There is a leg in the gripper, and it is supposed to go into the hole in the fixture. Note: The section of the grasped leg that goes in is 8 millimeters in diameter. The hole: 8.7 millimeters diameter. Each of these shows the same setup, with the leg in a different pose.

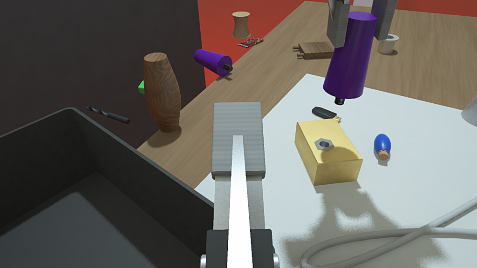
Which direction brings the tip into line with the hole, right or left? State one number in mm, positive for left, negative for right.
5
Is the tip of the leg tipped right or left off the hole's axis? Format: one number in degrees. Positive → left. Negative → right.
2
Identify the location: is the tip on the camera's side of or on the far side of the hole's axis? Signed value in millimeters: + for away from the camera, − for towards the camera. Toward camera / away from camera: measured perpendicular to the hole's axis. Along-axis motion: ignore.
4
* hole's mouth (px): (324, 144)

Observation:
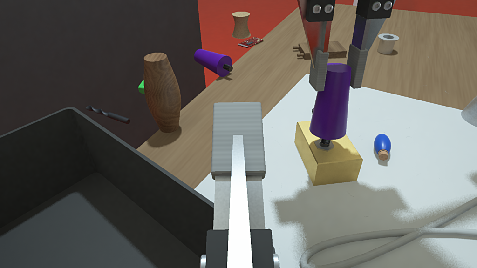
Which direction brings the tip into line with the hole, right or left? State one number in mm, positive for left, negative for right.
1
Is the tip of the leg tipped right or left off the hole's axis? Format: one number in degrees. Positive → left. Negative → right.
-2
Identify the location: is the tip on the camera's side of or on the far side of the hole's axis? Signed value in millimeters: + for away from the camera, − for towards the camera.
-1
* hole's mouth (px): (324, 144)

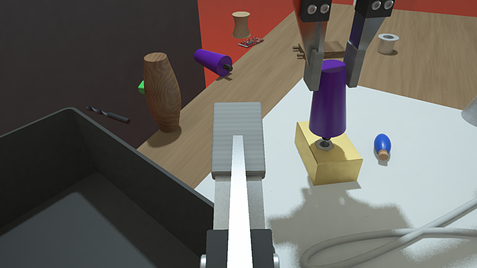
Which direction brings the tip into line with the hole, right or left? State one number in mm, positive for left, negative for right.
1
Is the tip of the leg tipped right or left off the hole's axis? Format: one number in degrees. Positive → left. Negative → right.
-6
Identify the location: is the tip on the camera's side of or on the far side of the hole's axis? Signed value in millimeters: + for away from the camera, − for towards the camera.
-1
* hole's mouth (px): (324, 144)
